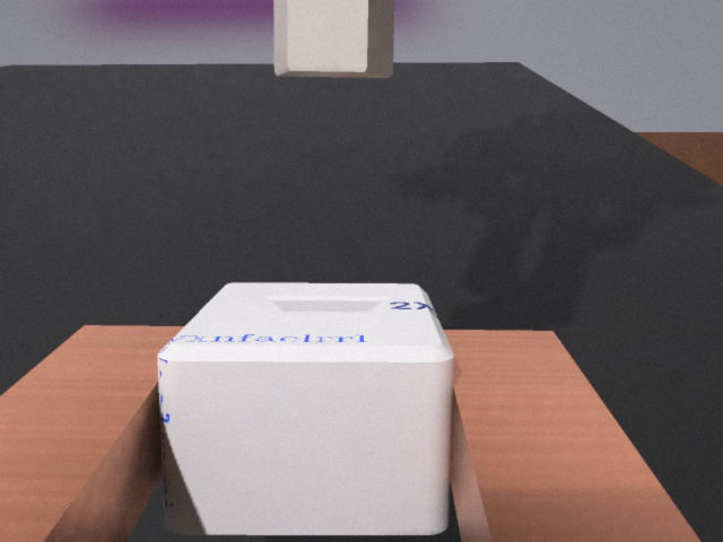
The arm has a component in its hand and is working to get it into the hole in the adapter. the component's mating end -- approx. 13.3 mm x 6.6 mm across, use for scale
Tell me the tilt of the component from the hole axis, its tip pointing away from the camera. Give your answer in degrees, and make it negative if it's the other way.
1
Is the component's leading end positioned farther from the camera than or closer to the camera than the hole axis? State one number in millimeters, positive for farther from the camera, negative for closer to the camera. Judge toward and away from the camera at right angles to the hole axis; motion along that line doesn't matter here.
-2
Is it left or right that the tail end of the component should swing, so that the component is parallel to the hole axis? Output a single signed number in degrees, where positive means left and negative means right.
1
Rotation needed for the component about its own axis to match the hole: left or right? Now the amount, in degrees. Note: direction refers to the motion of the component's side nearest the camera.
3° right
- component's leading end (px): (330, 74)
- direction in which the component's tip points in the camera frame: [-0.02, 0.98, 0.17]
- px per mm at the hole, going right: 8.7
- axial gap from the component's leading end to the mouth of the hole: 26 mm
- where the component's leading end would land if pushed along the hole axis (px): (330, 307)
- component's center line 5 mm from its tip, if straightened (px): (330, 25)
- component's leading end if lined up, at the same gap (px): (326, 75)
